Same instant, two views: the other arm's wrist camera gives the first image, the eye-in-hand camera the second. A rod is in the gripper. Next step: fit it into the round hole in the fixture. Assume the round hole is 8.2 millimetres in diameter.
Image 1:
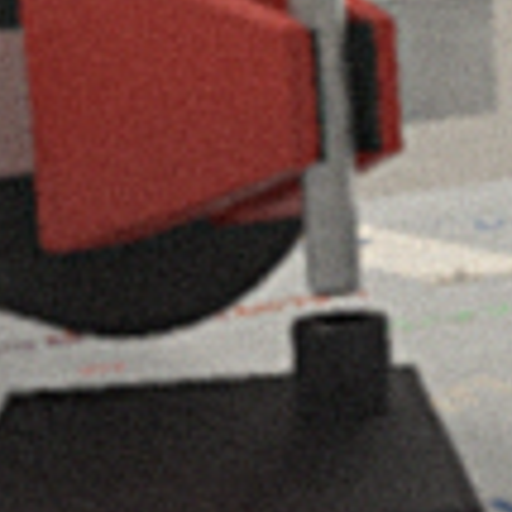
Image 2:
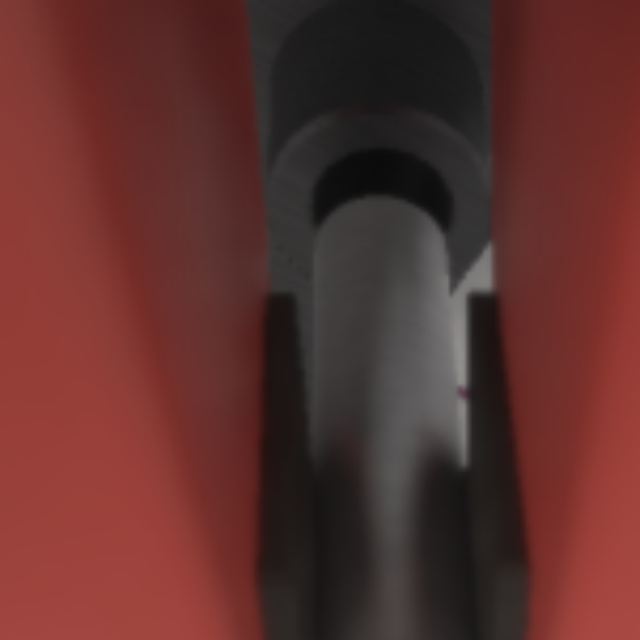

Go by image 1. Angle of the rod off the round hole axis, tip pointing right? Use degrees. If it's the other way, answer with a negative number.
0.0
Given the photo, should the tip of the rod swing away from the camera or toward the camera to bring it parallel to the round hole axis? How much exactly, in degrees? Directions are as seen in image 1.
Away, 0.1 deg
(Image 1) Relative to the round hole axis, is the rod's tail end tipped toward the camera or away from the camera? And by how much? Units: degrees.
Away, 0.1 deg
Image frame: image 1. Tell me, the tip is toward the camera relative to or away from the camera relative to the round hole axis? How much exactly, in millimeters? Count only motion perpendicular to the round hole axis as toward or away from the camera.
0 mm
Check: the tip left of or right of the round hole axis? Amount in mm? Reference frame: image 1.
0 mm
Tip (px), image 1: (335, 292)
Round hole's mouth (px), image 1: (339, 318)
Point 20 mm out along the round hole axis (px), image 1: (329, 171)
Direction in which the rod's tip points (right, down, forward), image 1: [0.08, 0.99, 0.11]
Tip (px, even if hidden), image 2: (380, 246)
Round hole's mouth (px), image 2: (382, 213)
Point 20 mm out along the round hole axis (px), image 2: (393, 443)
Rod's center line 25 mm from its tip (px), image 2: (394, 562)
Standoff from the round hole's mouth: 3 mm
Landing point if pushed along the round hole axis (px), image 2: (378, 211)
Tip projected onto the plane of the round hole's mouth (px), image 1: (337, 318)
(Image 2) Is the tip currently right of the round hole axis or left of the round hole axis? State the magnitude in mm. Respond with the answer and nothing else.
0 mm
